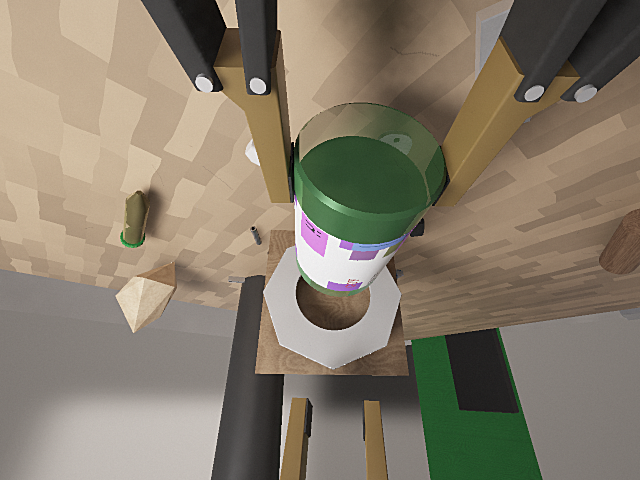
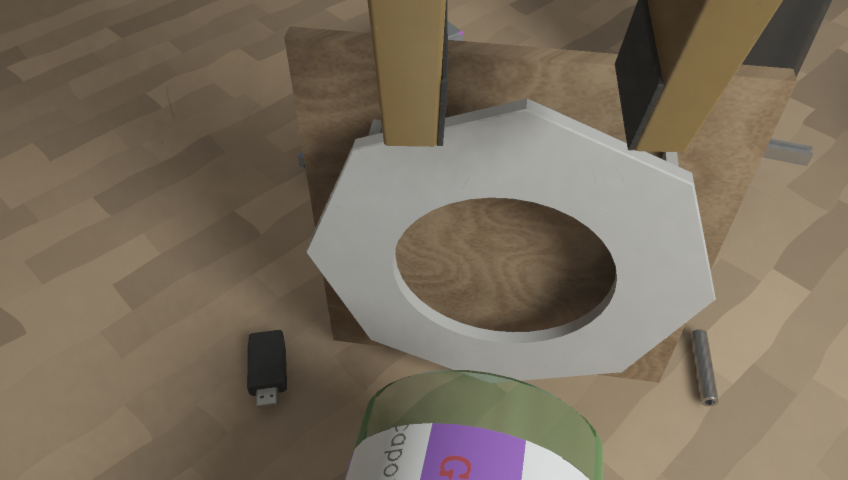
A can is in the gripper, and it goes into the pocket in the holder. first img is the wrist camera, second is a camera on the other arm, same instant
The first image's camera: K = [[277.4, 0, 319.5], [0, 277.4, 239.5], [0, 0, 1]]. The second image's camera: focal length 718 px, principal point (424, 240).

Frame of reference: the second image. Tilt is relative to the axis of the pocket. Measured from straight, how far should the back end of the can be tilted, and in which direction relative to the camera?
2°, away from the camera

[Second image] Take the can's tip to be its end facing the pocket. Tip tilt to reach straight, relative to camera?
2° toward the camera.

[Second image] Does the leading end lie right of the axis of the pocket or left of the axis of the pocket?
Left

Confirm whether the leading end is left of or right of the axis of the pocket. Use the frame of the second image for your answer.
Left

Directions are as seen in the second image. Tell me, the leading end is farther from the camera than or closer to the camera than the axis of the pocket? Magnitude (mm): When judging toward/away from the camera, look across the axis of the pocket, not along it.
Farther, 13.6 mm

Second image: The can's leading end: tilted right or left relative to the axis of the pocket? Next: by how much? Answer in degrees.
Right, 3 degrees
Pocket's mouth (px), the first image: (333, 291)
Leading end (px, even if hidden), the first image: (338, 255)
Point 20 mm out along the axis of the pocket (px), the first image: (334, 283)
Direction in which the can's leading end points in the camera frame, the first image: [-0.07, 0.45, 0.89]
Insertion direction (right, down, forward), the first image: [-0.02, 0.48, 0.88]
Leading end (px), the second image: (481, 435)
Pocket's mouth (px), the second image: (502, 278)
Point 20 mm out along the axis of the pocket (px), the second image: (496, 331)
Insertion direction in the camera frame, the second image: [0.15, -0.73, 0.67]
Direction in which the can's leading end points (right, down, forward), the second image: [0.20, -0.70, 0.68]
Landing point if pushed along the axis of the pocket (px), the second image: (495, 305)
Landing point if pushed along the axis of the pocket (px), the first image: (334, 277)

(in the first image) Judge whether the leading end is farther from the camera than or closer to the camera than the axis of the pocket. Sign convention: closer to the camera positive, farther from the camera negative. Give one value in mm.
-13.5

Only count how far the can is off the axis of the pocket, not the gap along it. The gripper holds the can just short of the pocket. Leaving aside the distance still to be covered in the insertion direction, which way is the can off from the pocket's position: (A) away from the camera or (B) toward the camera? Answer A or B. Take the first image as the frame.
A

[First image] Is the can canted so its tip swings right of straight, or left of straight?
Left

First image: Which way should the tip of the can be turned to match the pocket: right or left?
Right
